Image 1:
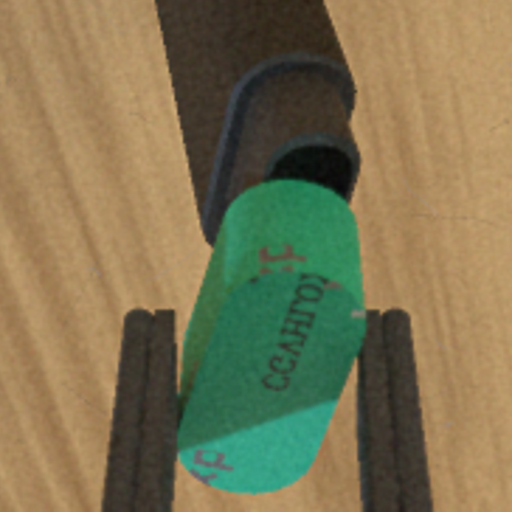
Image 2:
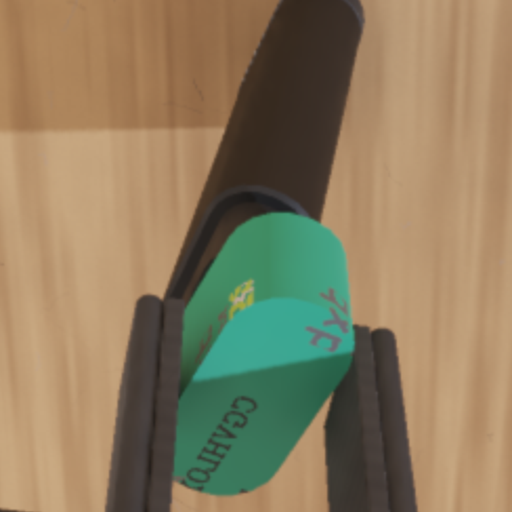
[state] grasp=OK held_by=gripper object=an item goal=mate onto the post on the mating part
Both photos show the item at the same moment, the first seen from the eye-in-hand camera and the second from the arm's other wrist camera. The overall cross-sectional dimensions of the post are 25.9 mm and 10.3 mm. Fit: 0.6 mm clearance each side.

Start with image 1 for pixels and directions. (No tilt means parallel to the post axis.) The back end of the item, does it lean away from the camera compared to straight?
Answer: No

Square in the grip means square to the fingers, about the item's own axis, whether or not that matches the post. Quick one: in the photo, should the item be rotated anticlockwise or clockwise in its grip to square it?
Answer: It should be rotated anticlockwise in its grip.

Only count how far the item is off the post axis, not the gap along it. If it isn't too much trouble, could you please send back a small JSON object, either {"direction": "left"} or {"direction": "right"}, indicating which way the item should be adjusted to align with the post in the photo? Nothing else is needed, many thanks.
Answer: {"direction": "right"}

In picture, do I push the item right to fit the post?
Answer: Yes

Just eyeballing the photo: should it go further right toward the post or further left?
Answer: It should go further right.

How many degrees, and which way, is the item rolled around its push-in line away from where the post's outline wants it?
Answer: 4.2° clockwise.

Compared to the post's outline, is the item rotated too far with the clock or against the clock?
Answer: with

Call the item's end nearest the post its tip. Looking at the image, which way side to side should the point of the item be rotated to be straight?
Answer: Left

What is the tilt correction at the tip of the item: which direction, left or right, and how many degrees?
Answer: Left, 9.7°

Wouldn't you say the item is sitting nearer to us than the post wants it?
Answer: No
